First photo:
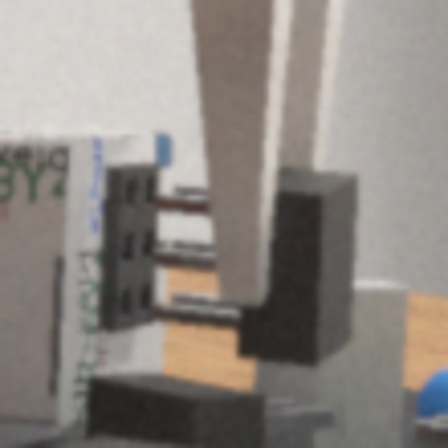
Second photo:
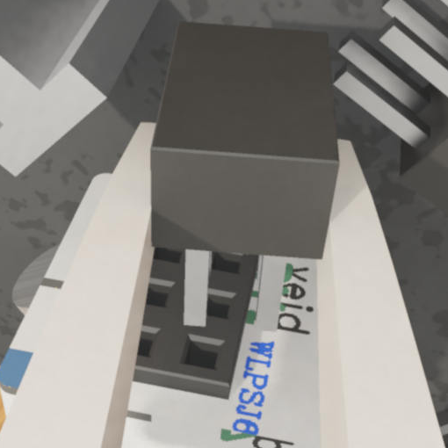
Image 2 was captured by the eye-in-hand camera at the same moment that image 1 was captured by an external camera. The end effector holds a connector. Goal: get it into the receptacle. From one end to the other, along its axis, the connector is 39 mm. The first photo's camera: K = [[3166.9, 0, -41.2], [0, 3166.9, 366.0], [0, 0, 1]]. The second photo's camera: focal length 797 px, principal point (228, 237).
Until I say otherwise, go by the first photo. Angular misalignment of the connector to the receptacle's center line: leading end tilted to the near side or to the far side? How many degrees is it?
1° to the near side
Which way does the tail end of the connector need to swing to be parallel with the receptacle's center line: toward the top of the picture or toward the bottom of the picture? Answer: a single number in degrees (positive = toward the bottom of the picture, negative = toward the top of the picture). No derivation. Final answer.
-2
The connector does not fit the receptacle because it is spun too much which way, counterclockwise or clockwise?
counterclockwise
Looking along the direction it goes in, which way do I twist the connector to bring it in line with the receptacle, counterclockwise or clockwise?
Twist it 7° clockwise.
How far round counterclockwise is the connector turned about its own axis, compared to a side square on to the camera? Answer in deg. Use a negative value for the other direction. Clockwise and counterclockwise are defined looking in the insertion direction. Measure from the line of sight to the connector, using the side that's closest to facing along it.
+13
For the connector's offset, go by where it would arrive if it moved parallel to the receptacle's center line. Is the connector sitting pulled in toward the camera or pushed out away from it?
Pulled in toward the camera, 9 mm.
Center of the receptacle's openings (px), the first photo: (139, 247)
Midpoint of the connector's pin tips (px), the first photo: (165, 251)
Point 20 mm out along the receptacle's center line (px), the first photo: (225, 253)
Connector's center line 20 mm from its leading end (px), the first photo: (253, 261)
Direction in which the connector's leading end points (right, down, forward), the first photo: [-0.91, -0.11, 0.39]
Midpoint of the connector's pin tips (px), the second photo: (234, 271)
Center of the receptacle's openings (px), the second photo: (184, 297)
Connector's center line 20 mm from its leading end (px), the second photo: (241, 183)
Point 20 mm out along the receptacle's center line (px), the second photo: (188, 219)
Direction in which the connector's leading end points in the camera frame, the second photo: [-0.05, 0.75, 0.66]
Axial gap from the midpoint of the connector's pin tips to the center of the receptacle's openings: 10 mm
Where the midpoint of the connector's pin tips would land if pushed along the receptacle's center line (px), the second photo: (230, 306)
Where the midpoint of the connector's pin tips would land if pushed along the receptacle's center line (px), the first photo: (124, 248)
